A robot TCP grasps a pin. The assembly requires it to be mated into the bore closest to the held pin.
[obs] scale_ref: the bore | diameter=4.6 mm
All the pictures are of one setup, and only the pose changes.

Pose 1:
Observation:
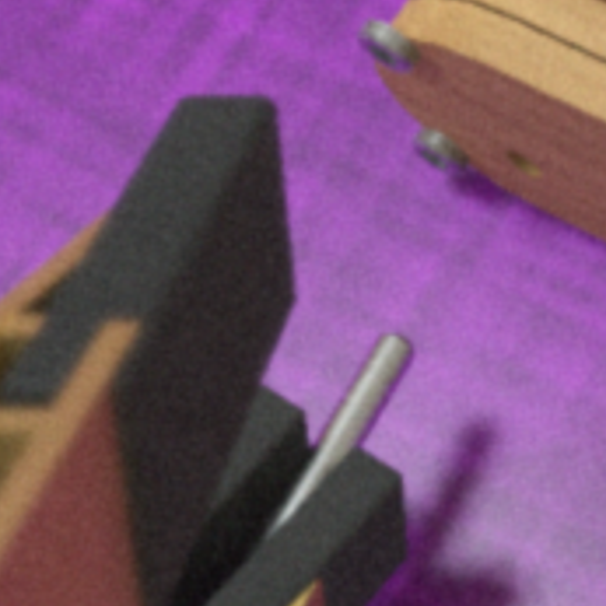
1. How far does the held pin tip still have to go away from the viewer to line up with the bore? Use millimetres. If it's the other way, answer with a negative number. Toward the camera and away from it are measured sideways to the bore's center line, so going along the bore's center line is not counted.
+4

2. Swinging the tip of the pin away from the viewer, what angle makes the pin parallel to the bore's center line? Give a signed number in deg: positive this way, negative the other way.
-8
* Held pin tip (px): (400, 340)

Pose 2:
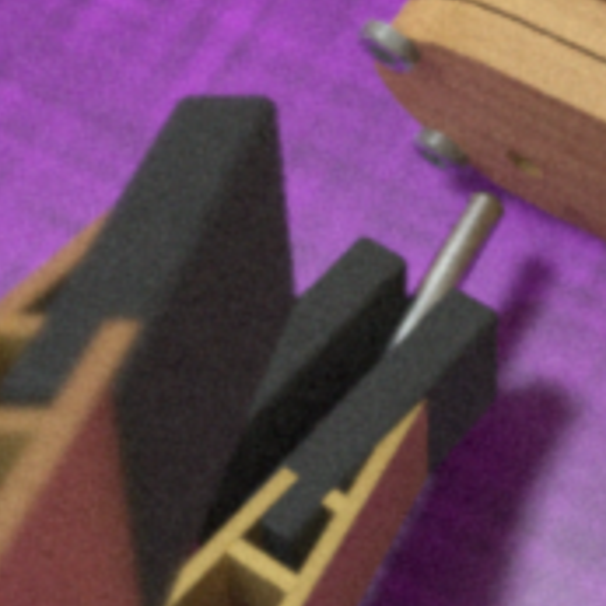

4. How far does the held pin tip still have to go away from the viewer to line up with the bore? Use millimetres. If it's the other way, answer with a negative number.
-3

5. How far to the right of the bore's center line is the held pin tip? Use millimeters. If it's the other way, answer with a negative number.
-1

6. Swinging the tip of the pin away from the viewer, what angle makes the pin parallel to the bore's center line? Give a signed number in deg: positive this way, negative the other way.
-5
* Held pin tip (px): (490, 199)
